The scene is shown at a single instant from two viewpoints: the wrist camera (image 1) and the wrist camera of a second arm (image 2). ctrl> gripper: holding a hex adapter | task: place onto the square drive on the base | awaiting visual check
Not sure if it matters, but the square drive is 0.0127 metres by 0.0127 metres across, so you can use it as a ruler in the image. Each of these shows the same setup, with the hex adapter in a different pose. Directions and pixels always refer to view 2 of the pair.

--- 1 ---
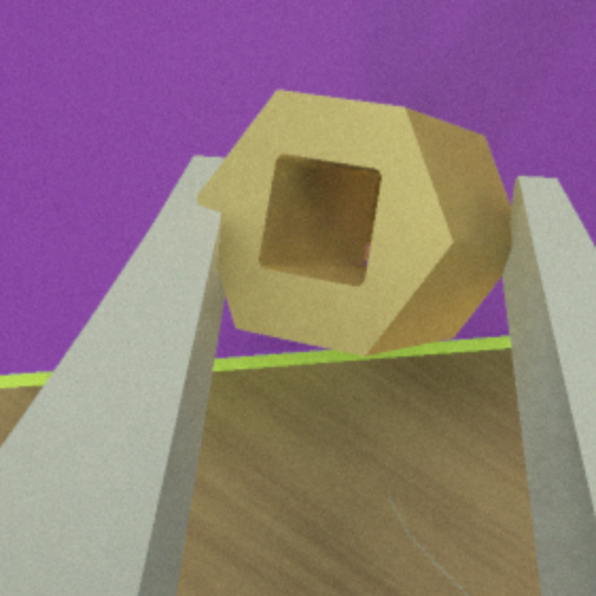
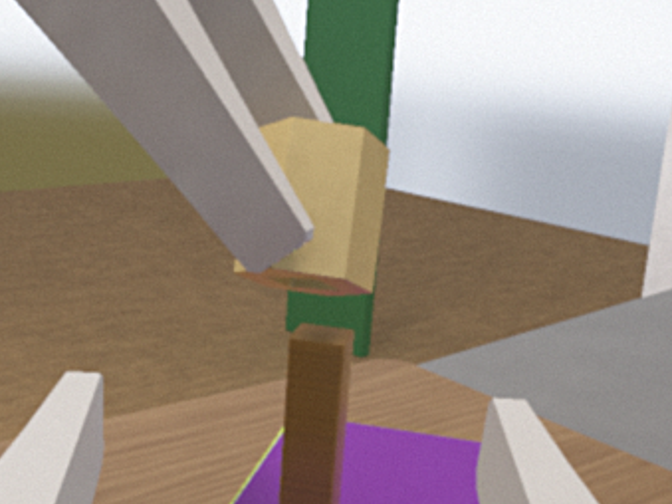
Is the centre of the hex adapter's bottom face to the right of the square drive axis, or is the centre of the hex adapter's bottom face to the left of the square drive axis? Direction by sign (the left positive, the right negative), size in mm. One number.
5.1

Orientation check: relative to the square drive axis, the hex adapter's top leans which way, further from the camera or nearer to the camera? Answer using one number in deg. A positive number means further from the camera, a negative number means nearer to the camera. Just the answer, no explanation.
23.3

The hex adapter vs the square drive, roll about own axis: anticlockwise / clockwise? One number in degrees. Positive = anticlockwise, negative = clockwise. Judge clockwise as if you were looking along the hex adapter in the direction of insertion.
-14.5

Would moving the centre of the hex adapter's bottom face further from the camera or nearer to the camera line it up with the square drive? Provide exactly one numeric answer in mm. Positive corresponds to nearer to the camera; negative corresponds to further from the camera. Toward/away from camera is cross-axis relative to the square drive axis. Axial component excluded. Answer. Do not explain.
1.0
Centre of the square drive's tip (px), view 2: [322, 334]
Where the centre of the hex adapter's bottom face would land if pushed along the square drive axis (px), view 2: [299, 331]

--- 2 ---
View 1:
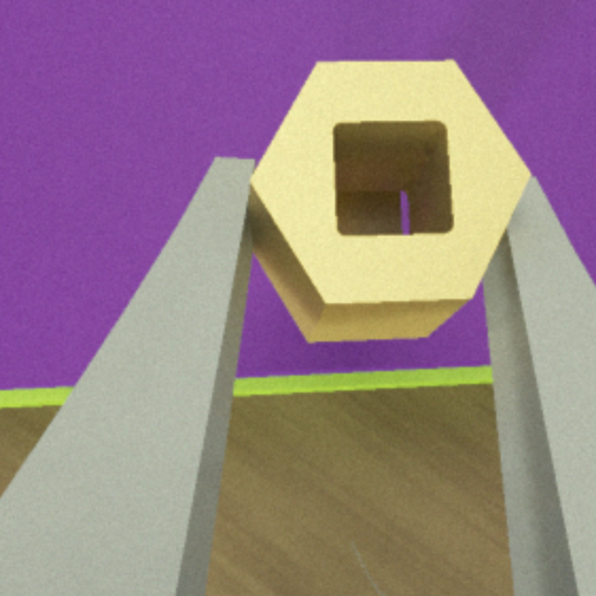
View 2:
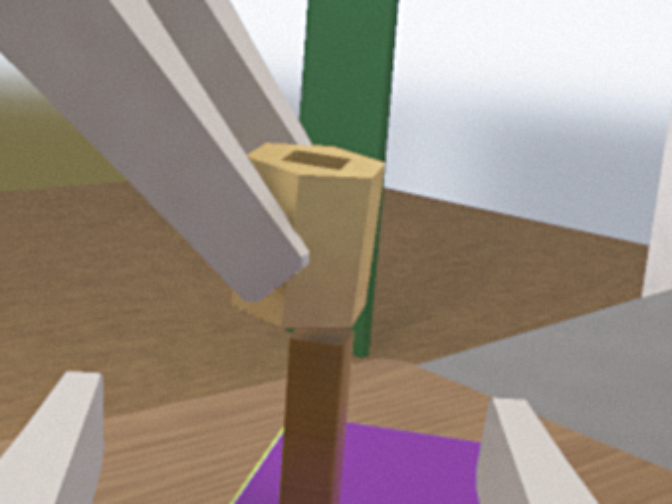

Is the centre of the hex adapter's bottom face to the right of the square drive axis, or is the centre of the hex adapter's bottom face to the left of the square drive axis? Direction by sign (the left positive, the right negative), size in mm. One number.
5.6

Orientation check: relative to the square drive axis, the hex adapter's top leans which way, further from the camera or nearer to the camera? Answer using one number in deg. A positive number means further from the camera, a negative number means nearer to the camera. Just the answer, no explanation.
-4.4

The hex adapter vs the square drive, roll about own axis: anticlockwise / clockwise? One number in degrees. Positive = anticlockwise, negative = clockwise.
-0.1

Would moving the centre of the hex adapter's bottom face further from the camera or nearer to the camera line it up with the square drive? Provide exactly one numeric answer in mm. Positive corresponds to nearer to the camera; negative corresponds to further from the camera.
0.9
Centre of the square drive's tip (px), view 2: [322, 334]
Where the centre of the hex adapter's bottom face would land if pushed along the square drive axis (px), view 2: [297, 331]

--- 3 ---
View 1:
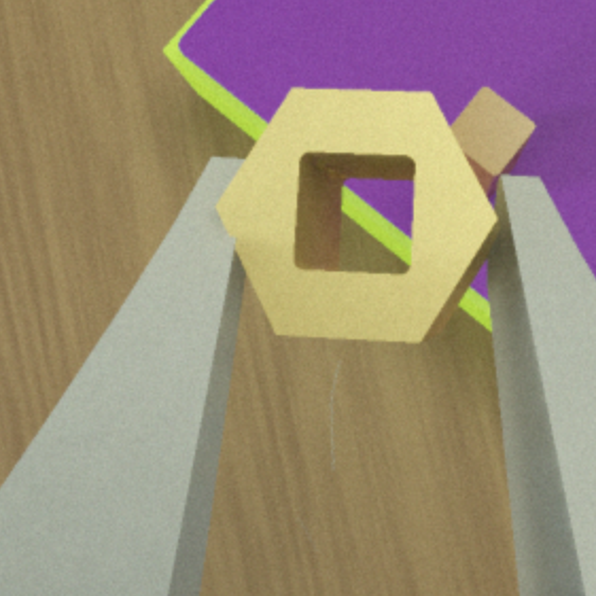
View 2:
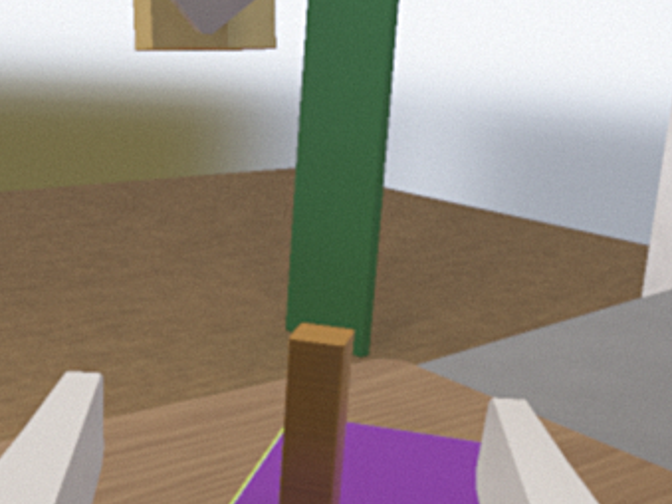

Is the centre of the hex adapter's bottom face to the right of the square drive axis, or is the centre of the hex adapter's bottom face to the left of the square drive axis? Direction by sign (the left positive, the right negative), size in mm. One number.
29.5

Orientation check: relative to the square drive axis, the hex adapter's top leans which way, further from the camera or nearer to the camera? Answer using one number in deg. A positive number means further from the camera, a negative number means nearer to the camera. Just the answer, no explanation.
3.5

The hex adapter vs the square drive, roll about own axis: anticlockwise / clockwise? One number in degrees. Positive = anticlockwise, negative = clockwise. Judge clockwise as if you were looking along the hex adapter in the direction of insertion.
35.9

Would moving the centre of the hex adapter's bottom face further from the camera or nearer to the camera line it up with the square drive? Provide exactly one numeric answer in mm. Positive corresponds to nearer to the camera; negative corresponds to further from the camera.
6.7
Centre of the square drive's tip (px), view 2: [322, 334]
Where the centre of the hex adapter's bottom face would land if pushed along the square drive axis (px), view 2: [194, 318]
